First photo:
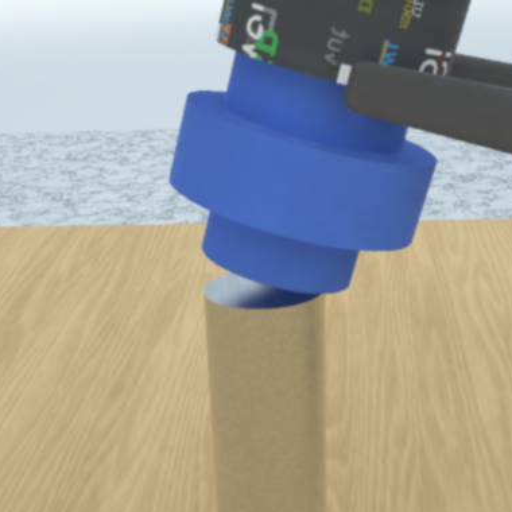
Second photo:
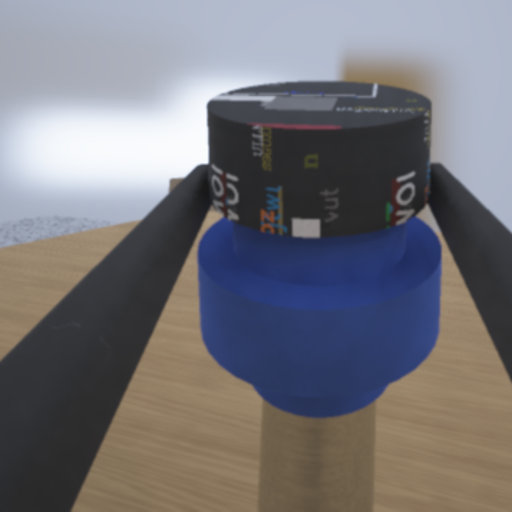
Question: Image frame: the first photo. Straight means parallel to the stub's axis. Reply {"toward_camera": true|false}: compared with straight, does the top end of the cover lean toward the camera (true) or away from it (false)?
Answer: {"toward_camera": false}
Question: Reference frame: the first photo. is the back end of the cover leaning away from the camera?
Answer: yes
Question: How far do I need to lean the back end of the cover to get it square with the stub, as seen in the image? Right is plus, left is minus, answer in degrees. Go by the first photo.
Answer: -16°
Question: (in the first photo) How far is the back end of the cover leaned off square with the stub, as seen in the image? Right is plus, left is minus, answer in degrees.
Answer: 16°
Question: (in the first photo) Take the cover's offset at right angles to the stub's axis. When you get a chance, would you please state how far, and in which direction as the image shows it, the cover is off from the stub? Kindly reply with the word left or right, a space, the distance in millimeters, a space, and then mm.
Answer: right 2 mm
